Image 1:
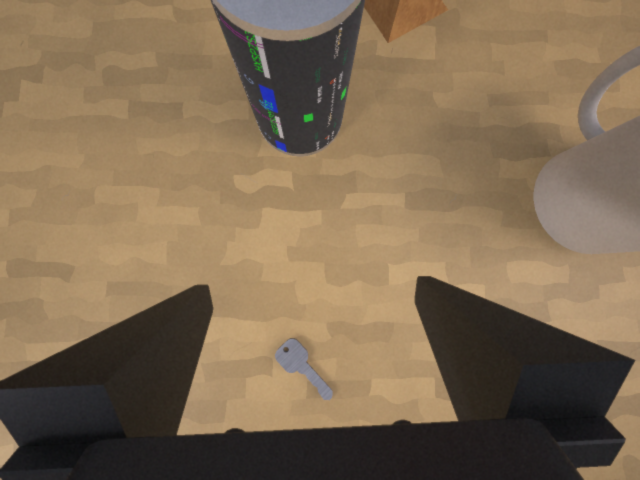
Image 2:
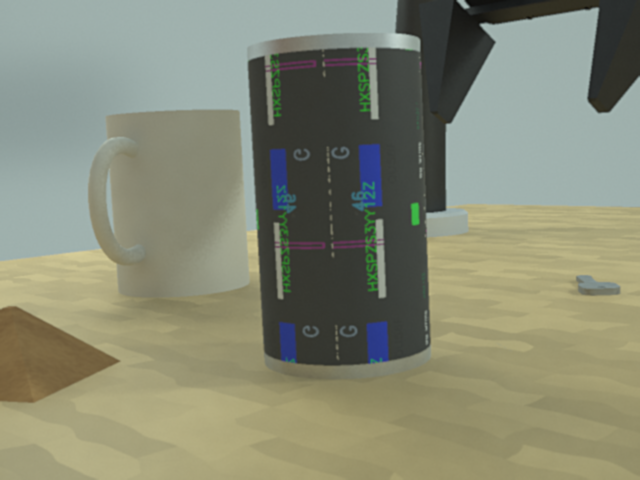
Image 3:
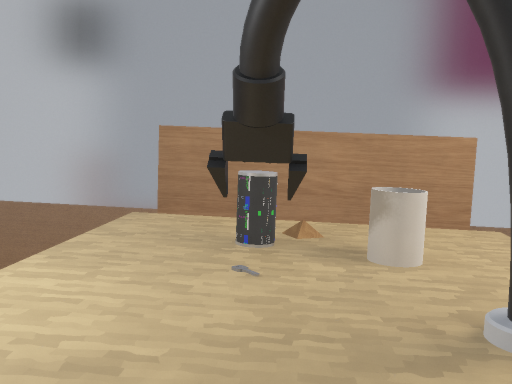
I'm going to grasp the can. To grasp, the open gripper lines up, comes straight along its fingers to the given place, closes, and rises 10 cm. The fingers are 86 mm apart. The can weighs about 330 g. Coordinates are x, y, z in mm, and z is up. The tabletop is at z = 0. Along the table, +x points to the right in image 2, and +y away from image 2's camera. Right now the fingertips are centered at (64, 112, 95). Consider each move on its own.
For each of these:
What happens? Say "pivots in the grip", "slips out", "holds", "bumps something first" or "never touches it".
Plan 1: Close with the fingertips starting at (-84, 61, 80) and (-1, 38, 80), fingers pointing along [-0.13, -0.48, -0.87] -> bumps something first
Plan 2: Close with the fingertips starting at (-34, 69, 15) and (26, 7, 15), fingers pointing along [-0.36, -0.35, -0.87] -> slips out
